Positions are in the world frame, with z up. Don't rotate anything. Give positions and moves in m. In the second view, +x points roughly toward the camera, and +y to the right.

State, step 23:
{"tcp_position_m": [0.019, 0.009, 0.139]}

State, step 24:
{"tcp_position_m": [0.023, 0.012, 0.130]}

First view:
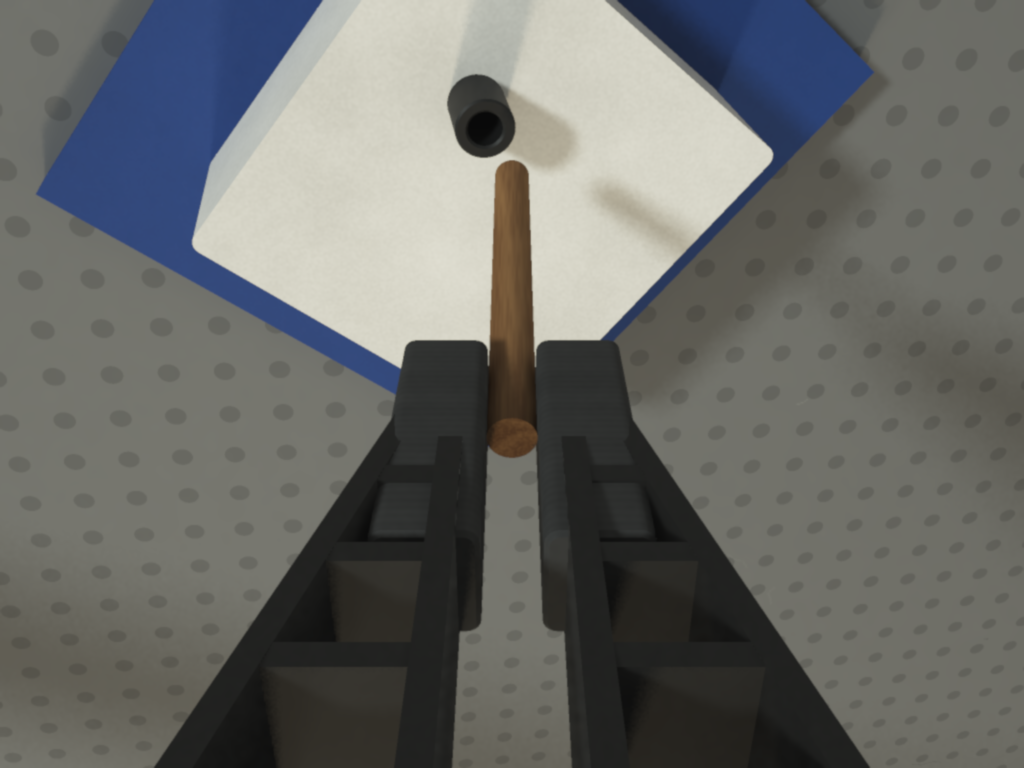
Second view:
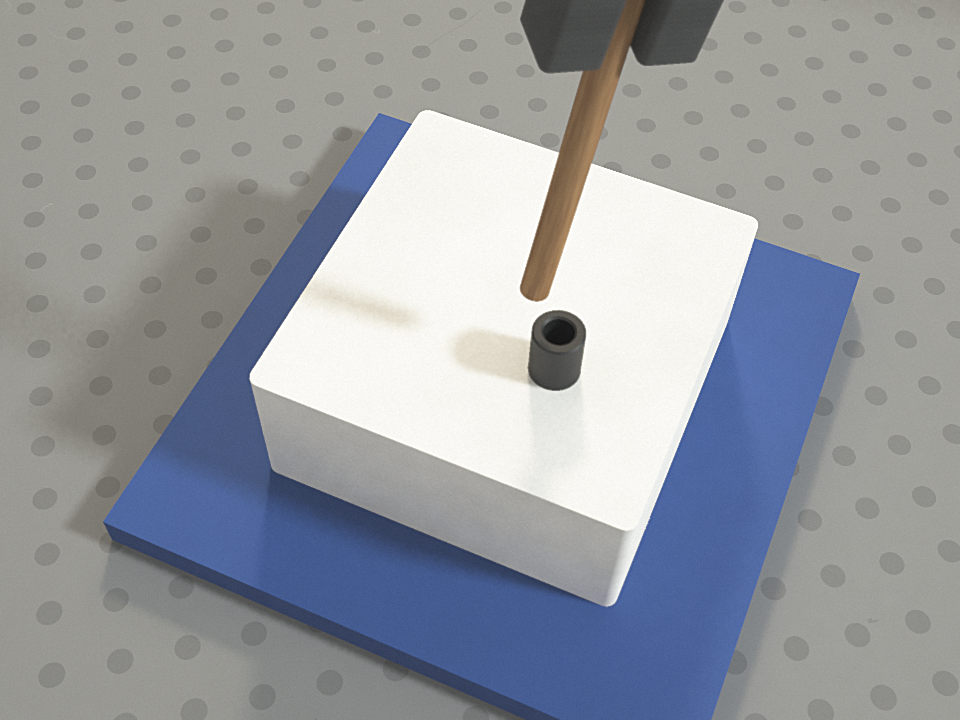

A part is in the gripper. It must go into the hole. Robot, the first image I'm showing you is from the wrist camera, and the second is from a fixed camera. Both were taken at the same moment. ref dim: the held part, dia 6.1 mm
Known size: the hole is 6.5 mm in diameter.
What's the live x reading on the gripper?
0.023
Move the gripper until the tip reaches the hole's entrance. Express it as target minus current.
[0.004, 0.006, -0.007]
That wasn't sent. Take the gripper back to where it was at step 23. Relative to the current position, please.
[-0.004, -0.003, 0.009]
